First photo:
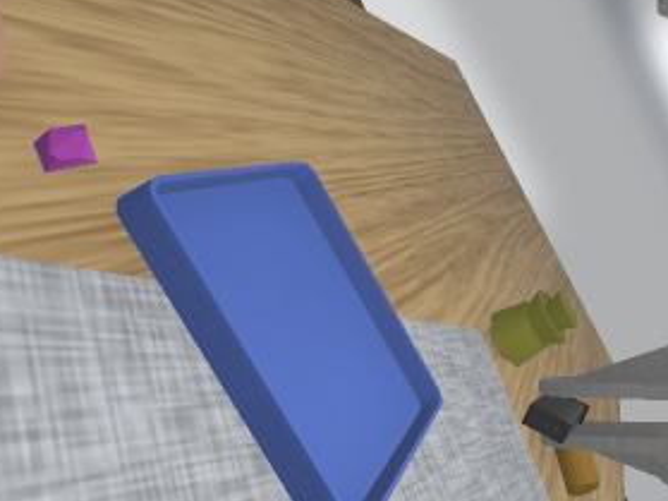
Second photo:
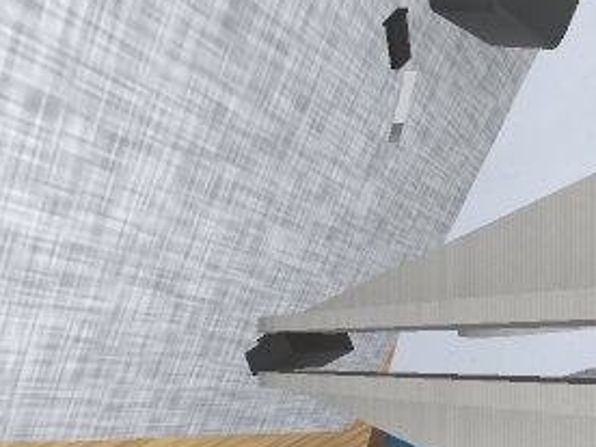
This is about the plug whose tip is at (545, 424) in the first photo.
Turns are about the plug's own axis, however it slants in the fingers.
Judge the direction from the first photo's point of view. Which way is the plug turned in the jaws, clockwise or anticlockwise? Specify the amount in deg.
26° clockwise

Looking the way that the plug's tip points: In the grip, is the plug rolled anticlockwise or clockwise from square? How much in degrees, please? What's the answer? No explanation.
26° anticlockwise
